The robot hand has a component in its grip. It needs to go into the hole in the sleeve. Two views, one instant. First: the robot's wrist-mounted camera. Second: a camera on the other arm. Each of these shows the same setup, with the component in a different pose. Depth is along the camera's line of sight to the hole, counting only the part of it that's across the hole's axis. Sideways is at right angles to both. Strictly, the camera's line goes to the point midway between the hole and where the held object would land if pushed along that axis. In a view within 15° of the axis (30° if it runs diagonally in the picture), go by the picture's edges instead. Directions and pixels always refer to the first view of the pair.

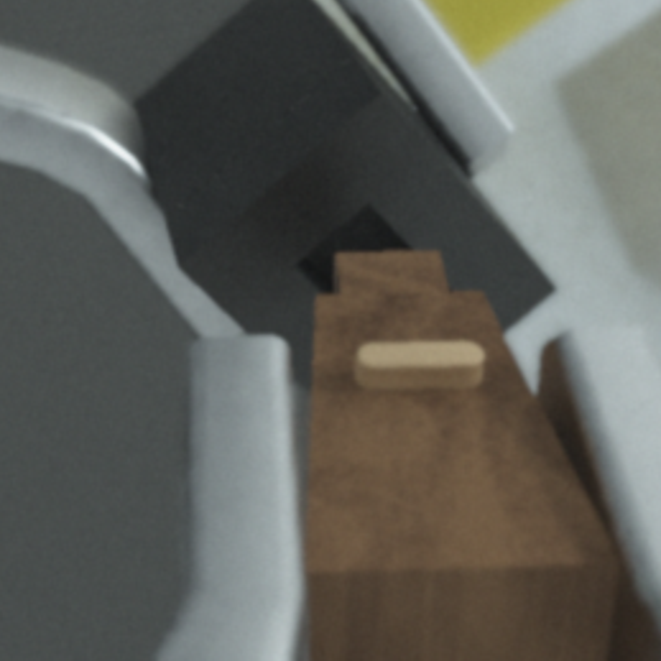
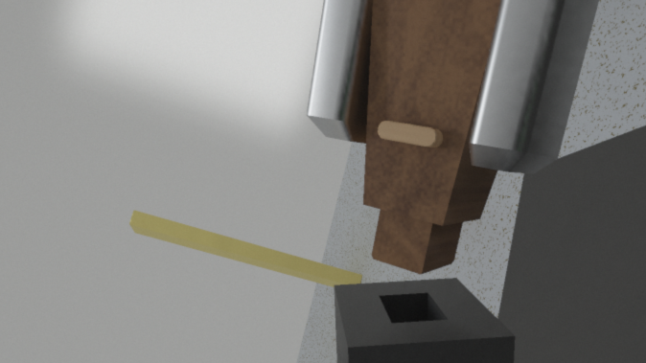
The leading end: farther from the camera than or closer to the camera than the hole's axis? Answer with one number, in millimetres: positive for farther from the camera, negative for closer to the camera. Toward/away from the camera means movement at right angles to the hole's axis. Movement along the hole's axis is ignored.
-2
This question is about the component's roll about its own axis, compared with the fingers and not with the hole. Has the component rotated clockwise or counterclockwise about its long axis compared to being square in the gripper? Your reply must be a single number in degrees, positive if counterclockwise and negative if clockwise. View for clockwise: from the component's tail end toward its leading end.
0
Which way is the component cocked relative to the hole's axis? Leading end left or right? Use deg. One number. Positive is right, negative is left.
12
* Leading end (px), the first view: [384, 309]
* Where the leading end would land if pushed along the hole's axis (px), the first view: [359, 262]

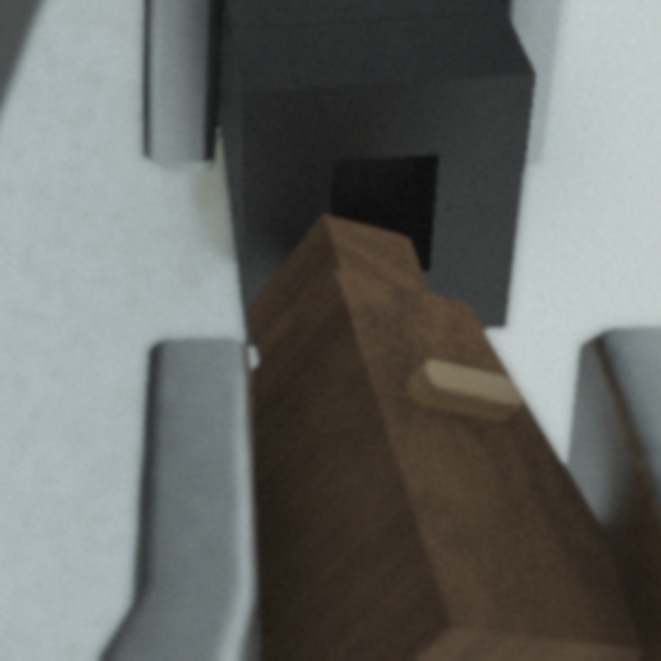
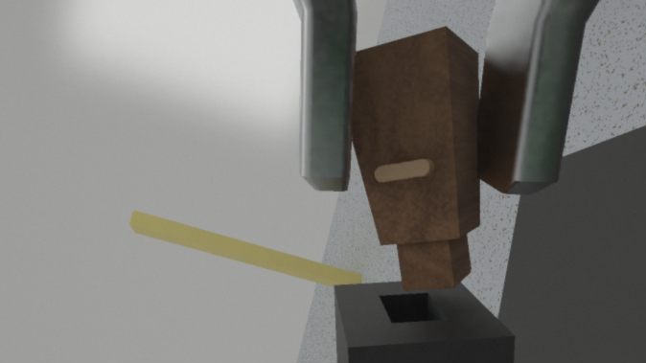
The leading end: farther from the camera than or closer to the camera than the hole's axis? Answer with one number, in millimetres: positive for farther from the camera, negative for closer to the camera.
1
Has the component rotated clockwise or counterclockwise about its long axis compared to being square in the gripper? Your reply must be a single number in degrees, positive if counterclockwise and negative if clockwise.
-31
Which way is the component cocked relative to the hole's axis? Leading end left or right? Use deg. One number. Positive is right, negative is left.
-4
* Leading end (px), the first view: [325, 271]
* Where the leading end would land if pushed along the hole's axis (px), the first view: [320, 245]
